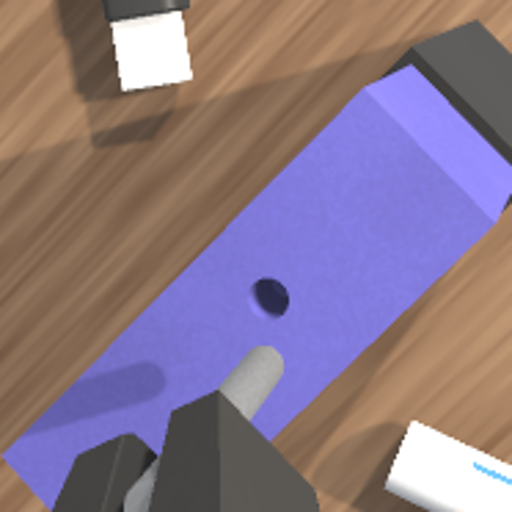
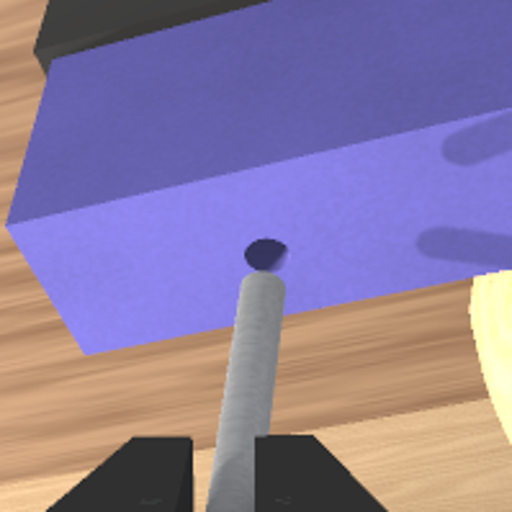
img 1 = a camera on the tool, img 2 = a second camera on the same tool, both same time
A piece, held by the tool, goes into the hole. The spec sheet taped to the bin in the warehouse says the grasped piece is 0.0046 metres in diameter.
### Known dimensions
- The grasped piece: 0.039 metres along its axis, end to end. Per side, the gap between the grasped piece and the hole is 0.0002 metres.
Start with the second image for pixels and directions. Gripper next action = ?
Swing the piece's back end 4° right, pivoting on its leading end. Shift the piece 5.2 mm away from the camera. Then push it straight in.
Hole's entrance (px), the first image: [268, 298]
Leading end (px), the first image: [263, 365]
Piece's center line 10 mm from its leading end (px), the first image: [241, 394]
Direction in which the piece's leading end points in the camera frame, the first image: [0.13, -0.03, 0.99]
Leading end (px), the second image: [263, 287]
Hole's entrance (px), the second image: [267, 255]
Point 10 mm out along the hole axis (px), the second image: [264, 320]
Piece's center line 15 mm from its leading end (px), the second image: [248, 400]
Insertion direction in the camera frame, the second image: [0.03, -0.70, 0.72]
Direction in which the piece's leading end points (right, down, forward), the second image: [0.10, -0.69, 0.72]
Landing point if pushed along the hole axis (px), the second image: [266, 220]
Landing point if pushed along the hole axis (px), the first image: [289, 338]
